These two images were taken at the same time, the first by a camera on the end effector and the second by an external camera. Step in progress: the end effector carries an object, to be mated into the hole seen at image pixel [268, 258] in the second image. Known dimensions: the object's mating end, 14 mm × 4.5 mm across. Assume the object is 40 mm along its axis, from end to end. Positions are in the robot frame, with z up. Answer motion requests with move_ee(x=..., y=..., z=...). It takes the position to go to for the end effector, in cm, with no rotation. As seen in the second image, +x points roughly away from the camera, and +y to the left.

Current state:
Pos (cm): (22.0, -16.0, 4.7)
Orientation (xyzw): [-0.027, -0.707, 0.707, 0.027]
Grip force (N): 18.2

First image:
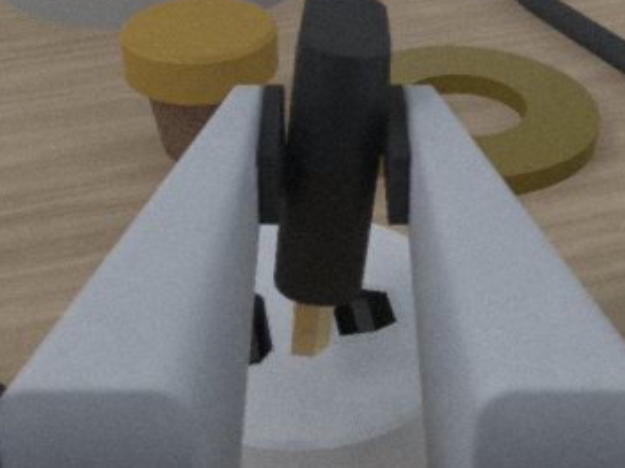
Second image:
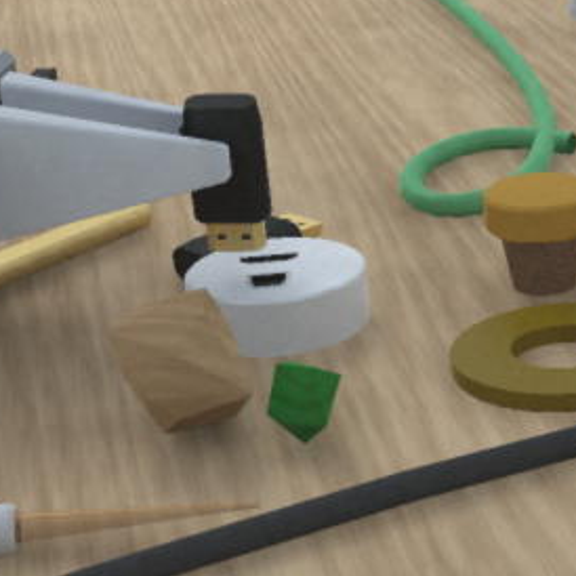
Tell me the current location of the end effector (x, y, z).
(22.0, -16.0, 4.7)

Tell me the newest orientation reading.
[-0.027, -0.707, 0.707, 0.027]
